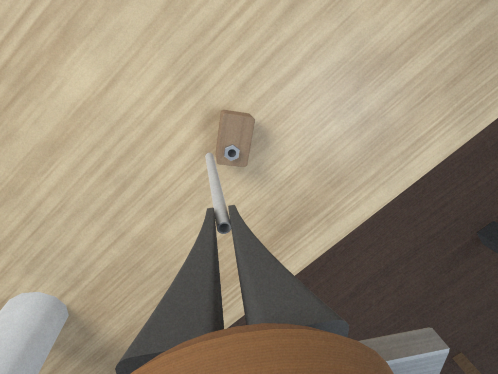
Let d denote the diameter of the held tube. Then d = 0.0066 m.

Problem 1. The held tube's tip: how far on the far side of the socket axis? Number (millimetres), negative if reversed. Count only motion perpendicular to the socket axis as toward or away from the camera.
-8.7
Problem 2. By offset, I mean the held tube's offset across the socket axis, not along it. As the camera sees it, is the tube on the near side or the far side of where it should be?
the near side
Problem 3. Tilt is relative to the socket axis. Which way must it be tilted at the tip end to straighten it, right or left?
right
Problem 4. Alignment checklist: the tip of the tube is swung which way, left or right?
left
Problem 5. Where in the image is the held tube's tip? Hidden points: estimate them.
(209, 156)
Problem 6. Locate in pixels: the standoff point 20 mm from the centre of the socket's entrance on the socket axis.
(234, 160)
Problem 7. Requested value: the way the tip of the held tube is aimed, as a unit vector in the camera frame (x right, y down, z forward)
[-0.19, -0.41, 0.89]
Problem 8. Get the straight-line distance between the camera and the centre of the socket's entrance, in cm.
23.8 cm
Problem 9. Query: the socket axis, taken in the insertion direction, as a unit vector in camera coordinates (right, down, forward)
[-0.16, -0.41, 0.90]
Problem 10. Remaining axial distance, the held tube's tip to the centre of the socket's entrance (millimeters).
Unclear from this far: about 10 to 34 mm. A closer look would settle it.
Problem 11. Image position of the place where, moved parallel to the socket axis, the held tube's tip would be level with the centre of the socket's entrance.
(208, 148)
